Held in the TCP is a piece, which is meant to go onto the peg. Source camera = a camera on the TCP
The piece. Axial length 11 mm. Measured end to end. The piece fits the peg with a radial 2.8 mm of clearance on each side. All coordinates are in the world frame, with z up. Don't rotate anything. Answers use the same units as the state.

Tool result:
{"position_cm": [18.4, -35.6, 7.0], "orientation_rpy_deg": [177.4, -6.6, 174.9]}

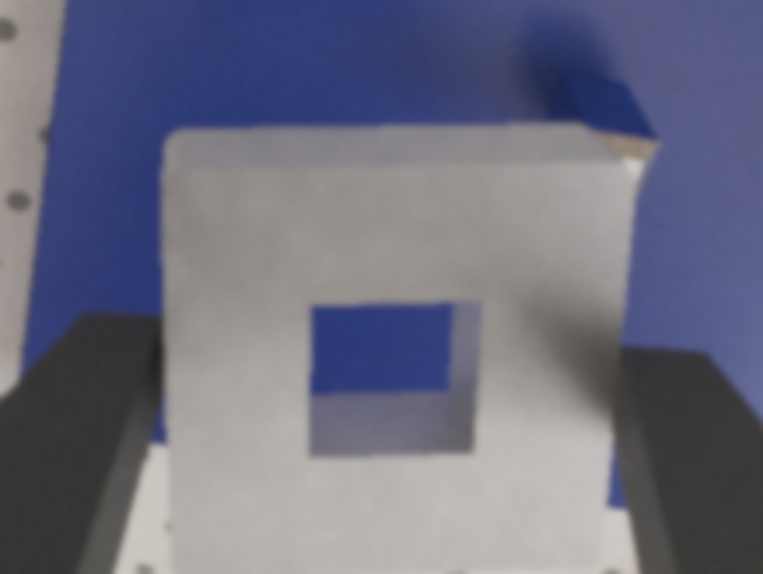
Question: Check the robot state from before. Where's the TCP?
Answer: [18.4, -35.6, 7.0]
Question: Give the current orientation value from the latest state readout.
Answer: [177.4, -6.6, 174.9]
